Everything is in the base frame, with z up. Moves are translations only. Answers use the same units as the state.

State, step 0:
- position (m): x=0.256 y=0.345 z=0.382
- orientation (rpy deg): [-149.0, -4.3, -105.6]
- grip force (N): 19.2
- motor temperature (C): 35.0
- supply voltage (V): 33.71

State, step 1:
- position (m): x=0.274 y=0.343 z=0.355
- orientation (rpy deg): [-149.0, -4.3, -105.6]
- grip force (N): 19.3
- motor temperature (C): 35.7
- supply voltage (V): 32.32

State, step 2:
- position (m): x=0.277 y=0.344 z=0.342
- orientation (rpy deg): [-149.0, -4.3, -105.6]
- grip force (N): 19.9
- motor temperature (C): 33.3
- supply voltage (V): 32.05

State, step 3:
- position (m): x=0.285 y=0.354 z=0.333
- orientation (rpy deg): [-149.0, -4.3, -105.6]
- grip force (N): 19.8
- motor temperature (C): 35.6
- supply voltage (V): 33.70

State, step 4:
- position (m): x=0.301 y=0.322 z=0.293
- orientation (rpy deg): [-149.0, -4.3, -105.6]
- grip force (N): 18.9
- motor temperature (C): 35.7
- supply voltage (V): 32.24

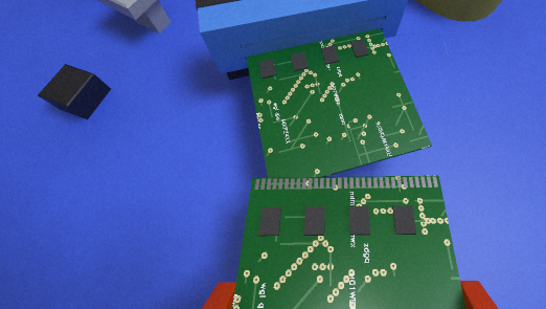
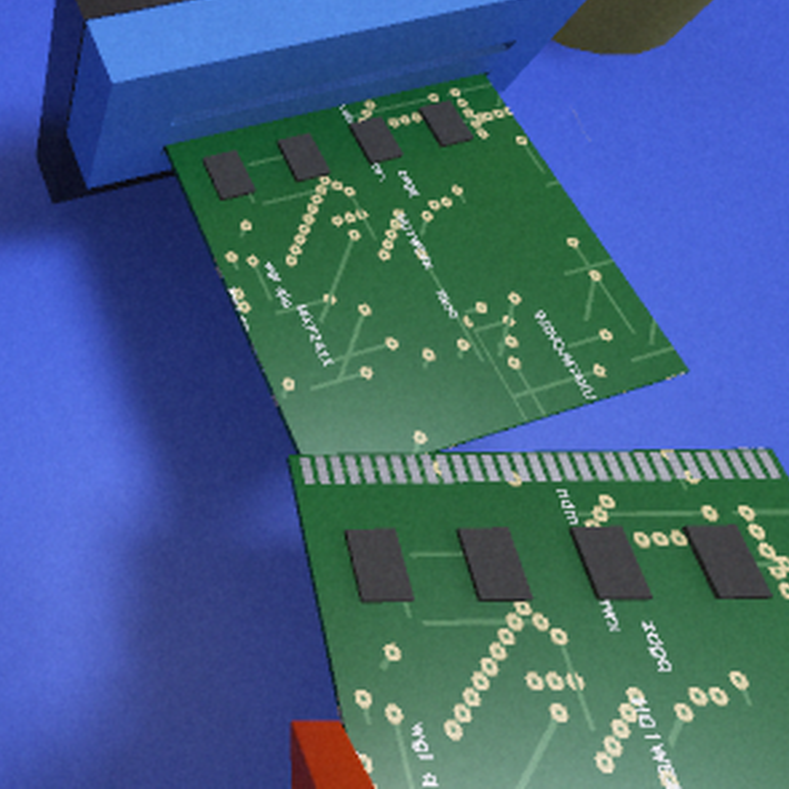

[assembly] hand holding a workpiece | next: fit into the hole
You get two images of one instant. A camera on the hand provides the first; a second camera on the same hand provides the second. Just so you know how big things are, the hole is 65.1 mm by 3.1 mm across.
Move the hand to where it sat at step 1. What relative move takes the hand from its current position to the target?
x=-0.027 y=0.021 z=0.062
